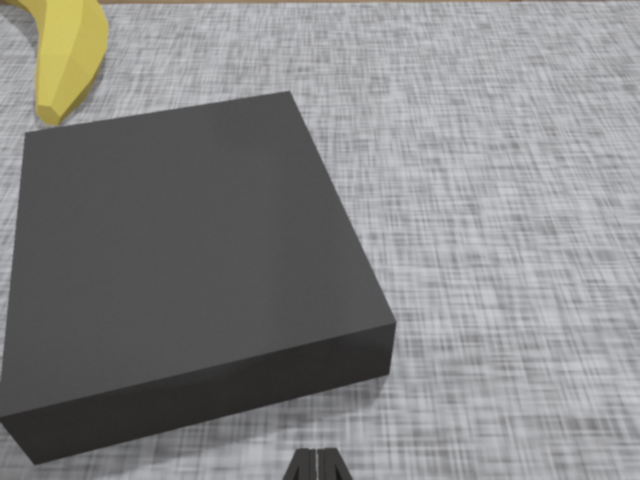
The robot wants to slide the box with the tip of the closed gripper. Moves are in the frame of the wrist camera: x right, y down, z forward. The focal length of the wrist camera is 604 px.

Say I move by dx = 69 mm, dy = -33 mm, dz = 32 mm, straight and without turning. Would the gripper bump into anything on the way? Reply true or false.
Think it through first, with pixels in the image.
Path of the gripper's tip: (316, 458) to (553, 305)
Height above the table: 13 mm to 13 mm
Nothing is in the way.
Answer: false

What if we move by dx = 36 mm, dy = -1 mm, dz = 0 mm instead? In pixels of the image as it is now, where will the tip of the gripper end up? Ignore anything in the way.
(464, 453)

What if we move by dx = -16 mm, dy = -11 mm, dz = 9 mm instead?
(254, 401)
